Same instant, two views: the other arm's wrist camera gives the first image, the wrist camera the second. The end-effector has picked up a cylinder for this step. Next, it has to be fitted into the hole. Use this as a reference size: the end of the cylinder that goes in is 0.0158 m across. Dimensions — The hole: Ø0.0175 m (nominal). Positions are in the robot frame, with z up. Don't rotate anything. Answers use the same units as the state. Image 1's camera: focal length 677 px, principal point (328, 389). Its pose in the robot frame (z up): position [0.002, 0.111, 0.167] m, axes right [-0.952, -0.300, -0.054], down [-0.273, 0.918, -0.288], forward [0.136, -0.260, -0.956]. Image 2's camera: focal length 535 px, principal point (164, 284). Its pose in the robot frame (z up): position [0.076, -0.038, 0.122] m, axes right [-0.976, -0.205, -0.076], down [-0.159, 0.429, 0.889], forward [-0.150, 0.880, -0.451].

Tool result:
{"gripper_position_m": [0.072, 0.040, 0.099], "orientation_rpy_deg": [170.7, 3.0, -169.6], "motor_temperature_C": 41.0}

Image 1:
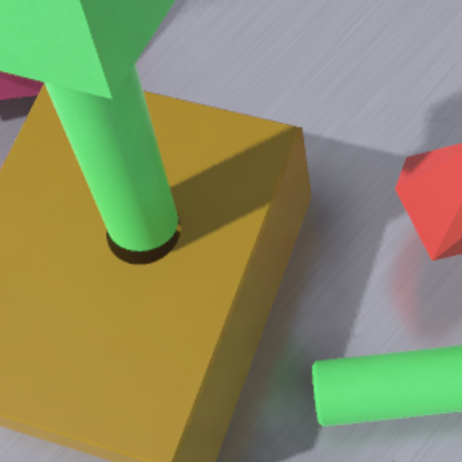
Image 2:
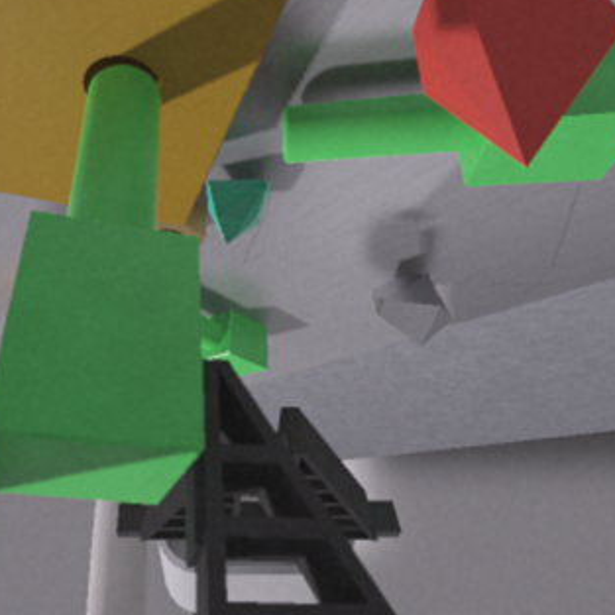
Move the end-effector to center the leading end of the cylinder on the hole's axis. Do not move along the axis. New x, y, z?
[0.073, 0.040, 0.099]
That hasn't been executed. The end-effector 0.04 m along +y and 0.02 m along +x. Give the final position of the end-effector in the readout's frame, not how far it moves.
[0.092, 0.080, 0.099]
